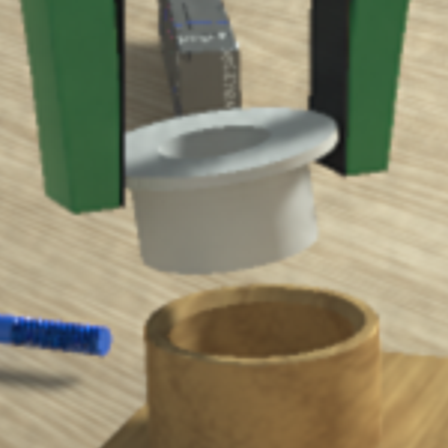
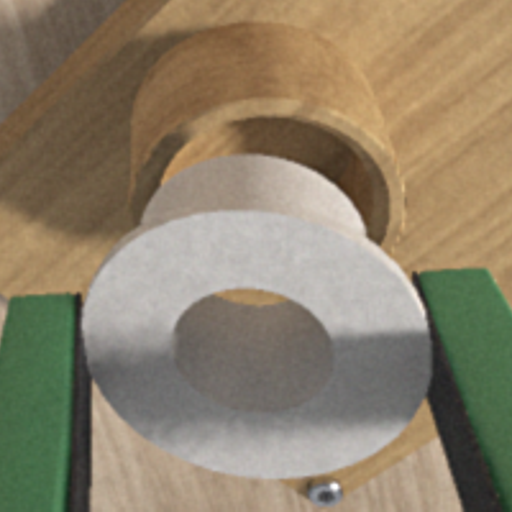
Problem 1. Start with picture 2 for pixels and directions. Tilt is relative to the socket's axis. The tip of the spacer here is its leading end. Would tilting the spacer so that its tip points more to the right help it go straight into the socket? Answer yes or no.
no

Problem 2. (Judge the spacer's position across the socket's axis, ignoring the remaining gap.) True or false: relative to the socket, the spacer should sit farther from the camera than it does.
True

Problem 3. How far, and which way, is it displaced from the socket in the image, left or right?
2.7 mm left

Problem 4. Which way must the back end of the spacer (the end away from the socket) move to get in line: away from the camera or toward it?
Away from the camera

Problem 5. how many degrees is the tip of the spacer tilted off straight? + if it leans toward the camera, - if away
-4°

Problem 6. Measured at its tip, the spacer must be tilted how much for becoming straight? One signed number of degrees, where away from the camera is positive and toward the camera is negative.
-4°
